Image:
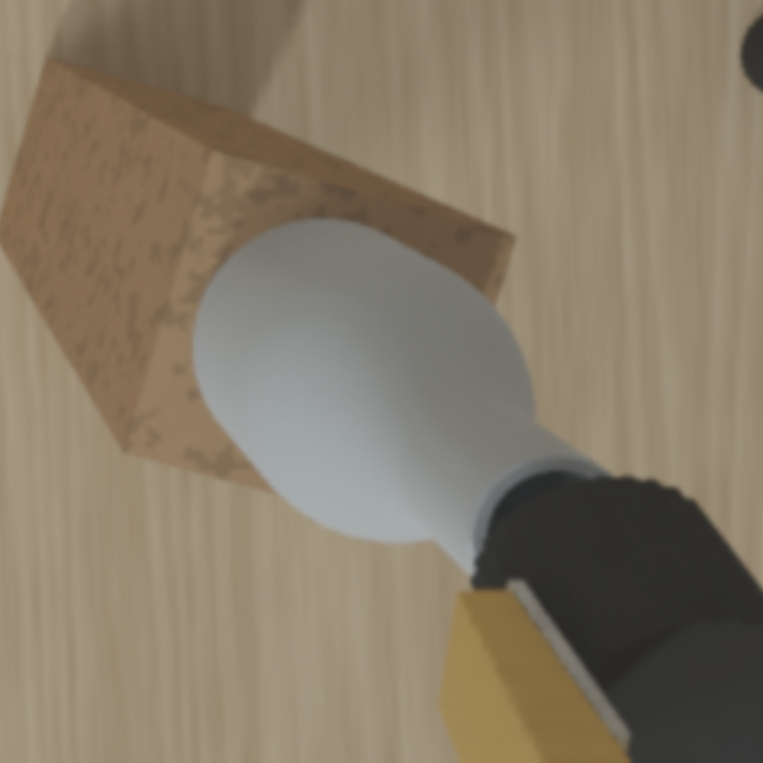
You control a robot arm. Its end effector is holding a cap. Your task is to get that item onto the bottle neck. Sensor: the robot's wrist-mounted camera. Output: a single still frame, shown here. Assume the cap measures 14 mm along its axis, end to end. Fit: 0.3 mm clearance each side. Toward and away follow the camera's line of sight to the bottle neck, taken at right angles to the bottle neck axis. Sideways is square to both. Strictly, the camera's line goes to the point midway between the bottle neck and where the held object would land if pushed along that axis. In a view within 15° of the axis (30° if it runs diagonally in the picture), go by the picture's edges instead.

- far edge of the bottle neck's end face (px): (619, 591)
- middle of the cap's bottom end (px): (591, 567)
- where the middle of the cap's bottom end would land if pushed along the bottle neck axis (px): (556, 538)
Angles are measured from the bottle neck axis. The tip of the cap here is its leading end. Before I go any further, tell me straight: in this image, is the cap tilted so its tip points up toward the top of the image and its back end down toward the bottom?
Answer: Yes
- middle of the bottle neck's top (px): (555, 539)
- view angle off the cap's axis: 51.0°
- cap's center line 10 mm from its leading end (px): (658, 673)
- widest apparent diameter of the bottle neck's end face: 172 px
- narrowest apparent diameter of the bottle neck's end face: 165 px
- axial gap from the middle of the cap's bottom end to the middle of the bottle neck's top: 5.2 mm
